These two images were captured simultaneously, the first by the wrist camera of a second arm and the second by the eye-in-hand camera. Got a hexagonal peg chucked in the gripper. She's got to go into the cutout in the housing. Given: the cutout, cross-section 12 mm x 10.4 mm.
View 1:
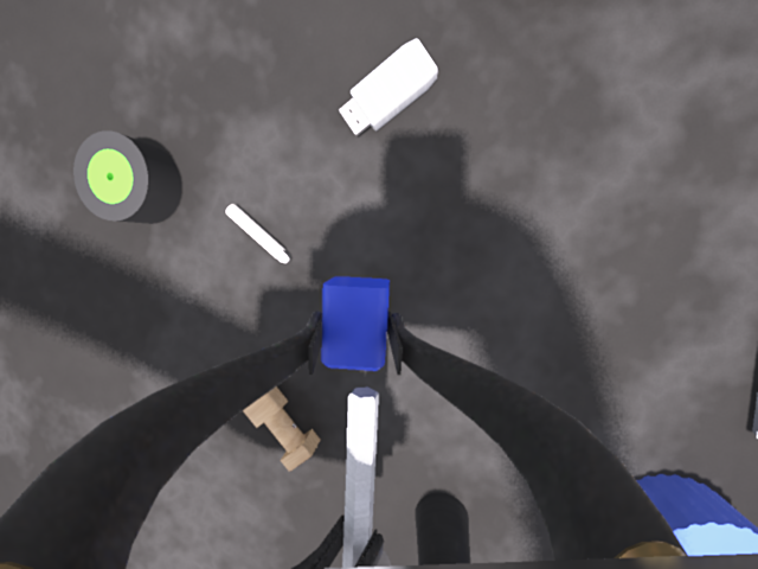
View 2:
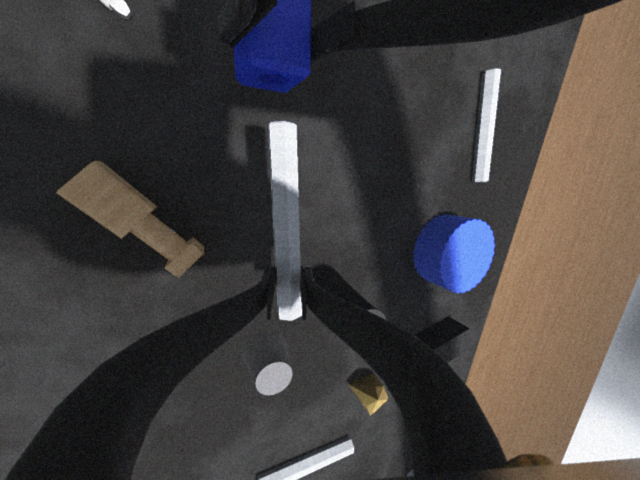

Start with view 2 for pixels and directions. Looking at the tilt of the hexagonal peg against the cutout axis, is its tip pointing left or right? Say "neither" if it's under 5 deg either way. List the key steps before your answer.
Tip at [281, 124]
50 mm back along its center line: [287, 248]
If it were straight, that would be at [284, 247]
The difference has a component of 2.6 px right
At about 2.31 px/mm, that's 2.6 / 2.31 = 1.1 mm
Its back end leans asin(1.1 / 50) = 1° that way, so its tip points left
Answer: neither
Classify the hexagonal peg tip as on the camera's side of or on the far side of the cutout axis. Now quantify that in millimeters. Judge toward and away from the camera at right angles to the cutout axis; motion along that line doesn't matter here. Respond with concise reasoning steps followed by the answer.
View 2: tip at [281, 124], cutout at [273, 79]
View 1: tip at [364, 392], cutout at [354, 360]
Let g be the gap along the axis, d the offset away from view 2's camera, and s the offset to the right in view 2
s ≈ 2.7 mm
In view 2 it looks 14.5 mm out along the axis: 0.95 g + 0.3 d = 14.5
In view 1 it looks 12.1 mm out along the axis: 0.92 g - 0.35 d + 0.18 s = 12.1
Solving: g = 14.1 mm, d = 3.8 mm
Answer: far side, 3.8 mm
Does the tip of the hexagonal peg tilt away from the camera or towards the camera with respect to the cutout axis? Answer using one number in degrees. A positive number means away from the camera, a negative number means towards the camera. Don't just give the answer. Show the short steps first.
If it were straight, the hexagonal peg would be seen about 80° from end-on
It's seen about 77° from end-on
Its back end leans 80 - 77 = 3° towards the camera, so its tip points away from the camera
Answer: 3
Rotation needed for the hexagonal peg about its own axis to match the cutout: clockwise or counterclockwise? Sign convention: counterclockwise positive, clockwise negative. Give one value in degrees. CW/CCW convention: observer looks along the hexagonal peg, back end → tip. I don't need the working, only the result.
-12
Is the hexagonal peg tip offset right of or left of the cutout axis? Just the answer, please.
right
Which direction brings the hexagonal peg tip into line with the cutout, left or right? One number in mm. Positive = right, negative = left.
-2.7
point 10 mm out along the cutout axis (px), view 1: [354, 385]
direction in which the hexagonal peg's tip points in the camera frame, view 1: [0.05, -0.99, -0.10]
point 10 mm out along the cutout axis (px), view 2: [274, 110]
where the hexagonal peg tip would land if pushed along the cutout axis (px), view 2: [281, 83]
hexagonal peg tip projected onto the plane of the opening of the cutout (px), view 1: [365, 358]
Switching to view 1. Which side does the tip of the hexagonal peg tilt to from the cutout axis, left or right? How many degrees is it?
0 deg
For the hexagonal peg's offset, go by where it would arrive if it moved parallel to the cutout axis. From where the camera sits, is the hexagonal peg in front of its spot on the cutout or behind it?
behind
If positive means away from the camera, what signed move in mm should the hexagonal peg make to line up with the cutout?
-2.2 mm
